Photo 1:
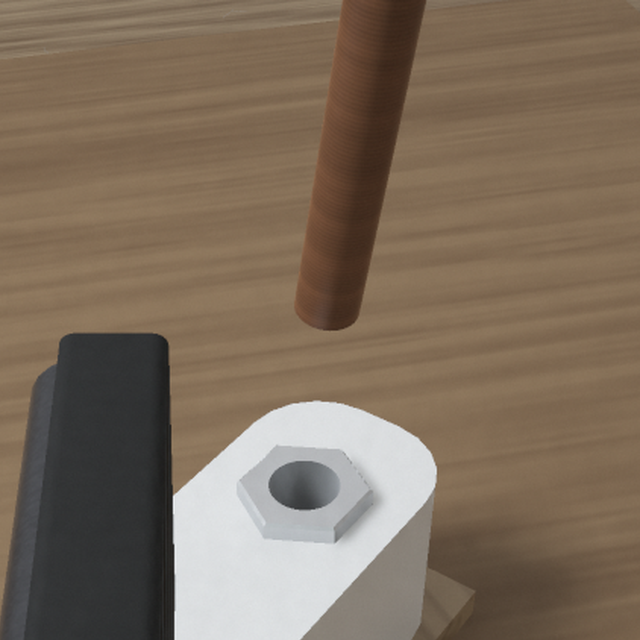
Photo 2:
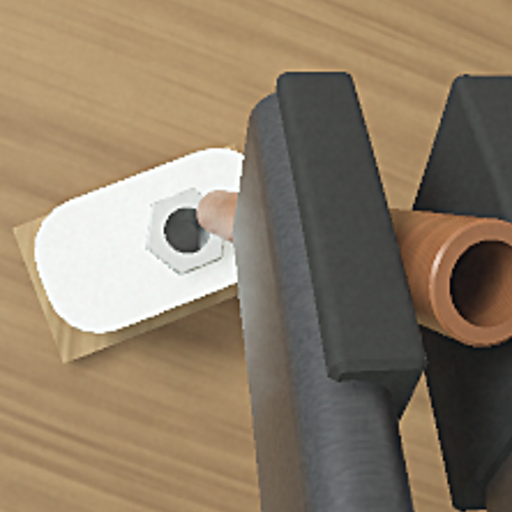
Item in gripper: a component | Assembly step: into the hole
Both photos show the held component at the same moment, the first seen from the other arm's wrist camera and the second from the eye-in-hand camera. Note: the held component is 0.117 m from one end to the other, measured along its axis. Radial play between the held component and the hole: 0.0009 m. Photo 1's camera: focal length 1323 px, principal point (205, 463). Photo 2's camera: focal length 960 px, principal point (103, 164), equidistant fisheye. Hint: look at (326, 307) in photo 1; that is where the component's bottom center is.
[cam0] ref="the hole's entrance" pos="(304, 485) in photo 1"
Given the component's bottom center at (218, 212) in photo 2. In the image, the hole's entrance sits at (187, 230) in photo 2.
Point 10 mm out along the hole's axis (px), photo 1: (305, 430)
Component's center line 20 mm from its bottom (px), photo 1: (351, 178)
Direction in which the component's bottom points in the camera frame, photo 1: [-0.06, 0.63, 0.77]
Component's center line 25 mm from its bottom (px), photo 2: (242, 218)
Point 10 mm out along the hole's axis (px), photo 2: (192, 224)
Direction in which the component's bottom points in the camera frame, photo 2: [-0.03, 0.01, 1.00]
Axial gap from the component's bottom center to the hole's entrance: 28.9 mm
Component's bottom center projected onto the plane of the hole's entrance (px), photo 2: (200, 230)
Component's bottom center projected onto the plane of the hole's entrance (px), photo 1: (322, 477)
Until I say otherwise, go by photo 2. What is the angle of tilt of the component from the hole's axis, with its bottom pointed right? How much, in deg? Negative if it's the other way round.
-1
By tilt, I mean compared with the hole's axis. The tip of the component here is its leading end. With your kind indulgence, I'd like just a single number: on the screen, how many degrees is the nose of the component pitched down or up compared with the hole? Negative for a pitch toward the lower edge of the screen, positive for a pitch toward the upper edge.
+10°
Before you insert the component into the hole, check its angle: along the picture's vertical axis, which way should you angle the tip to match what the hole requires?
Down
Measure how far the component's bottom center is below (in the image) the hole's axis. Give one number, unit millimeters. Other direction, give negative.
+0.1
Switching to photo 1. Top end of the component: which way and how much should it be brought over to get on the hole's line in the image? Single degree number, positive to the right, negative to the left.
-6°
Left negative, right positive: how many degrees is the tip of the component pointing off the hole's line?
-6°
